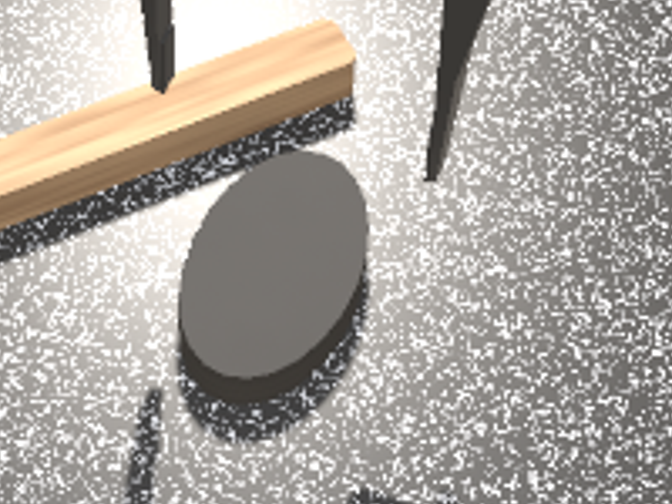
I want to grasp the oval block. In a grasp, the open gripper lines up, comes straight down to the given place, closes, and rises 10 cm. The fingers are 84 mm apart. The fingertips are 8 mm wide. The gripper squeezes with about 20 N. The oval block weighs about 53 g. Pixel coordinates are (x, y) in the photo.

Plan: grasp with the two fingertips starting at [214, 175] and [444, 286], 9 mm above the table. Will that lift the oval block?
Yes
